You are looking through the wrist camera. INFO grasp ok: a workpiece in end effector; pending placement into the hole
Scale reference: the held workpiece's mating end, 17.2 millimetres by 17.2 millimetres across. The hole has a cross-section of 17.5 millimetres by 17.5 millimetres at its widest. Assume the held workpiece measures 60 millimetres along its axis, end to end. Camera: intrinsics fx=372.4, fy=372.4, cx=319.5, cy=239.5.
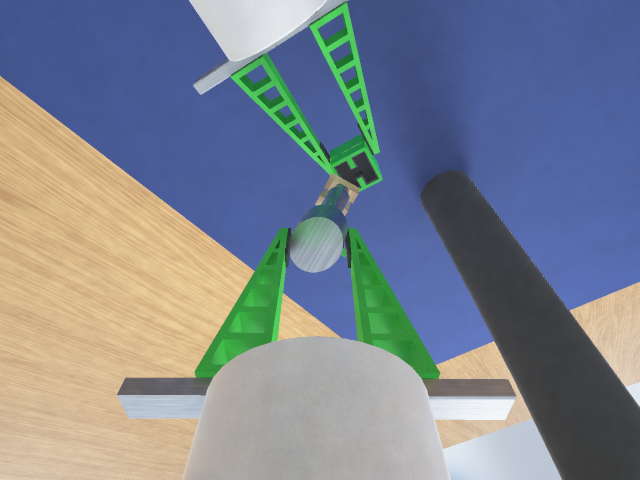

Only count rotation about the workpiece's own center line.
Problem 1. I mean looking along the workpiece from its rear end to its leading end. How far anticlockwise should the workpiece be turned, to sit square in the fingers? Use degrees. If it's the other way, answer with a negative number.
26
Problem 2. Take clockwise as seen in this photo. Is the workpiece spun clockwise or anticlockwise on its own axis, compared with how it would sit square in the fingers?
Clockwise
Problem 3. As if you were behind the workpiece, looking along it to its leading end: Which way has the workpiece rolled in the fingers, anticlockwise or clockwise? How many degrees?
Clockwise, 26°
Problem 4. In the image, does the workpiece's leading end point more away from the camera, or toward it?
Away
